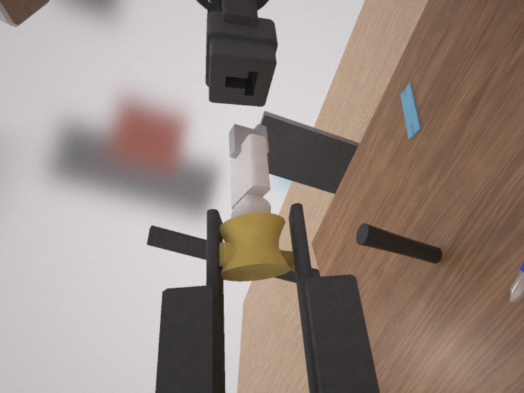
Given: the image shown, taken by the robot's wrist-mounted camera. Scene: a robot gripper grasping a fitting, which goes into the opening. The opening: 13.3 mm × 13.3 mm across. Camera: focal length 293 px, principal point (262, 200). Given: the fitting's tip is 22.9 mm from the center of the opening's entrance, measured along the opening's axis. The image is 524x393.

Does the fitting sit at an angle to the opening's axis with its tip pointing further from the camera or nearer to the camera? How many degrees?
0 degrees
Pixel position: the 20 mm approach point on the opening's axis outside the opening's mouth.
(242, 119)
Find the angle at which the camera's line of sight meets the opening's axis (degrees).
43 degrees
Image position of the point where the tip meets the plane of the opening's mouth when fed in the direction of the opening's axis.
(243, 90)
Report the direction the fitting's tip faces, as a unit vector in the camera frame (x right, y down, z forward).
[-0.07, -0.90, 0.43]
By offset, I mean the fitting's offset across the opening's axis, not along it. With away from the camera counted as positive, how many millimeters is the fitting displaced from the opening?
4 mm
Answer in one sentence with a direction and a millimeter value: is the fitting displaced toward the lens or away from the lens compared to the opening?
It is displaced 4 mm away from the lens.
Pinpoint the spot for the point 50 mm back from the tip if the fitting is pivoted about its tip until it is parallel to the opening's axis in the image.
(252, 247)
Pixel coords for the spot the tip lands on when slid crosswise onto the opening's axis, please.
(243, 124)
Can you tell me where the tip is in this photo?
(245, 131)
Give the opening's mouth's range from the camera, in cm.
13.8 cm
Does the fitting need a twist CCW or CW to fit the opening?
It needs a 16° twist CCW.
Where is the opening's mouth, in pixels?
(240, 83)
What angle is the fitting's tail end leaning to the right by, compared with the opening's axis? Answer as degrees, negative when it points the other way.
0
